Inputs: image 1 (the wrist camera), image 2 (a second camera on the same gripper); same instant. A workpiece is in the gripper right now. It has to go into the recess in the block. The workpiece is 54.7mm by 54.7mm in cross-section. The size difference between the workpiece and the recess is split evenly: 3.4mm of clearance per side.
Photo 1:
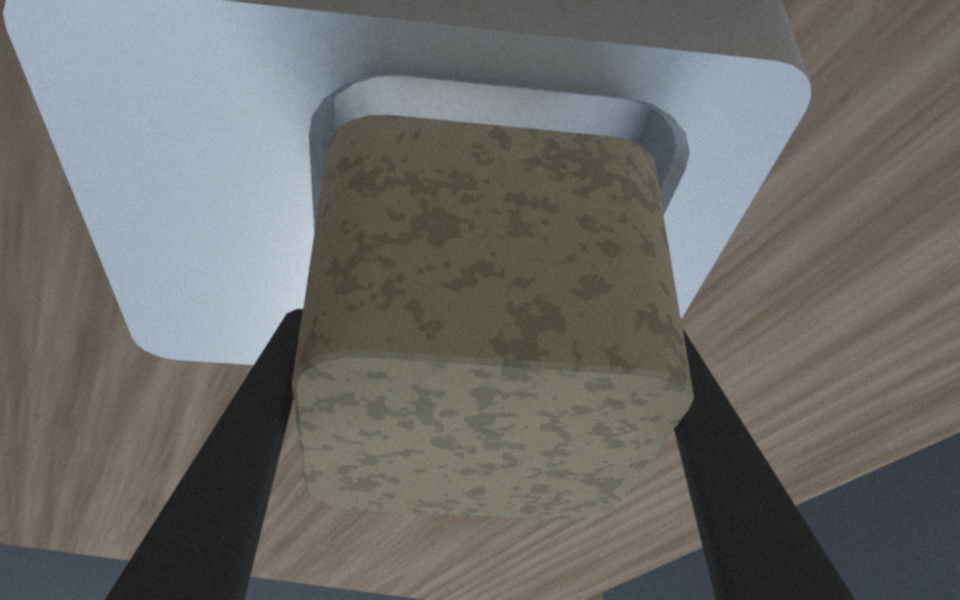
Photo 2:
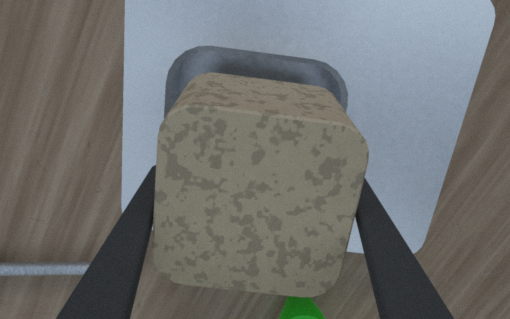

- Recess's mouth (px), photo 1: [487, 220]
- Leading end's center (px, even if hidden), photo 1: [479, 233]
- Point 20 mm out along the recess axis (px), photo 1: [488, 307]
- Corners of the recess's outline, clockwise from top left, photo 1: [318, 76], [699, 114], [604, 320], [327, 300]
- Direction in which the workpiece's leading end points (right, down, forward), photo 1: [0.00, -0.82, 0.57]
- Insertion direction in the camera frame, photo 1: [0.00, -0.82, 0.57]
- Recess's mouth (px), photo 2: [251, 141]
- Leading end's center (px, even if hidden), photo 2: [255, 153]
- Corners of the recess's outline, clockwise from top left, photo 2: [173, 46], [349, 69], [317, 222], [164, 204]
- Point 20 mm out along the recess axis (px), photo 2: [250, 161]
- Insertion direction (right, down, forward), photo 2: [0.00, -0.37, 0.93]
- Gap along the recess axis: 5.3 mm
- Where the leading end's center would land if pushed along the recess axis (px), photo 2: [255, 148]
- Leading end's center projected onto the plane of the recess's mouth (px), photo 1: [479, 211]

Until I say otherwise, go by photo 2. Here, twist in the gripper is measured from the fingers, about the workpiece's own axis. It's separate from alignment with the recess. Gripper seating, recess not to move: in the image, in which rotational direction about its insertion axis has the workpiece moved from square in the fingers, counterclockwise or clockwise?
Clockwise

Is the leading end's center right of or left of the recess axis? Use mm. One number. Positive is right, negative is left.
1.5

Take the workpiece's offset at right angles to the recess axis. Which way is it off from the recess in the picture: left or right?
Right

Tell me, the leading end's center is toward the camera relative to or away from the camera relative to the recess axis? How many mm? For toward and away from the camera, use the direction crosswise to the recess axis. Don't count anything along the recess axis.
2.7 mm away

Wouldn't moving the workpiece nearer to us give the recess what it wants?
Yes

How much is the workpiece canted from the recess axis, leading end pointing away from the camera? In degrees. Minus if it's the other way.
0

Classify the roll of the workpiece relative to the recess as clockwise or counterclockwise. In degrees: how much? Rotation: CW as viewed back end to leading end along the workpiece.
0°
